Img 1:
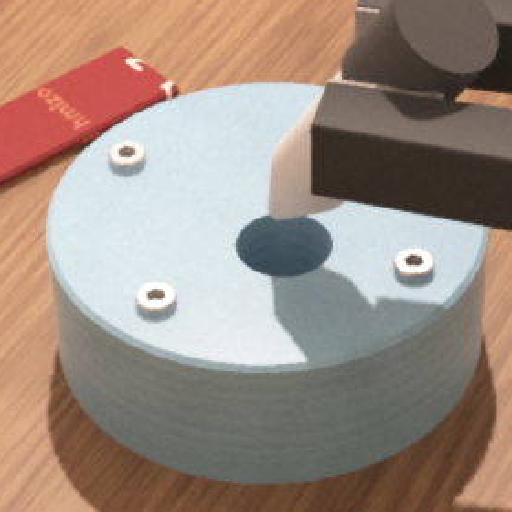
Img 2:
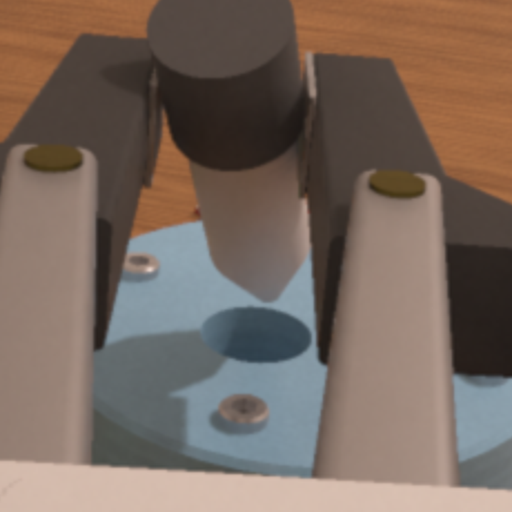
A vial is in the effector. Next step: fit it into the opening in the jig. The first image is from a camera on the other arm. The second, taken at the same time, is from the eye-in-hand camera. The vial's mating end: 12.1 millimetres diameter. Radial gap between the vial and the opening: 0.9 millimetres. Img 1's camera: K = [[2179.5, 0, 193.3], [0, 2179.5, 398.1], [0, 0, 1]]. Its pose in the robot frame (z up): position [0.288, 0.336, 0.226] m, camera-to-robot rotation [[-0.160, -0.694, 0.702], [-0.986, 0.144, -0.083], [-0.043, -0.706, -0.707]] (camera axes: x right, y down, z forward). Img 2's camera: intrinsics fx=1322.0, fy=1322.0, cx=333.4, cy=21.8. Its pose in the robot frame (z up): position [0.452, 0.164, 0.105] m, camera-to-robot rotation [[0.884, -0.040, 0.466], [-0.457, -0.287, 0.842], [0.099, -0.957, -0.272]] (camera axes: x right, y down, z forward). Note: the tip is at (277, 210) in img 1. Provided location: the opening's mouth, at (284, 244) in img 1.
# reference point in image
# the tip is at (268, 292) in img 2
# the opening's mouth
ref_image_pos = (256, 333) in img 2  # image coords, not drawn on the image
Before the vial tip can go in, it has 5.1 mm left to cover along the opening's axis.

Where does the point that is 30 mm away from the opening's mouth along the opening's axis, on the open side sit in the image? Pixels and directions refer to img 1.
(280, 72)

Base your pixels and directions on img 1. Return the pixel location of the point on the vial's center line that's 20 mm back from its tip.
(341, 139)

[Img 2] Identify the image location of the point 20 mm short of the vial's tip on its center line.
(251, 196)

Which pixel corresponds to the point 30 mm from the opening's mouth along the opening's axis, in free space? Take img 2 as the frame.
(277, 106)

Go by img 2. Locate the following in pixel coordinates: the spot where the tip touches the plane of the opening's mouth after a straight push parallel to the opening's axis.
(265, 329)

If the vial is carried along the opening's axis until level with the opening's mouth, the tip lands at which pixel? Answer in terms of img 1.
(277, 238)

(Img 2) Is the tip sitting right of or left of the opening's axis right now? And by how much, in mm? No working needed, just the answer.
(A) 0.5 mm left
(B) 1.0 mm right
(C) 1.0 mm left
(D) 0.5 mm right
B

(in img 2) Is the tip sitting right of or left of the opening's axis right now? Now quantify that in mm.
right, 1.0 mm

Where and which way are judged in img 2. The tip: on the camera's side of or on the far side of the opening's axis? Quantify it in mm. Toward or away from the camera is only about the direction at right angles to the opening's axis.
far side, 1.2 mm

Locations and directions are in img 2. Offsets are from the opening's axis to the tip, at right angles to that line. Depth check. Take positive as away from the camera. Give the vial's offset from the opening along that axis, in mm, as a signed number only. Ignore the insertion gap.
+1.2

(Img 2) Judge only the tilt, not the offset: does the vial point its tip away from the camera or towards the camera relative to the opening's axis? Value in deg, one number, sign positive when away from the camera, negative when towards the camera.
31

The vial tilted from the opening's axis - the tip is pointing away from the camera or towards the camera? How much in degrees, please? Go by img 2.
away, 31 deg

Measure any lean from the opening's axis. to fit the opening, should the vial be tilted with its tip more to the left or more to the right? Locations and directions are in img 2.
left

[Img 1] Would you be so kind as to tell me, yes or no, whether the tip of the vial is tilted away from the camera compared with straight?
Yes

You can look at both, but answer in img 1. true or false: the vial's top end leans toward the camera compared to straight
true
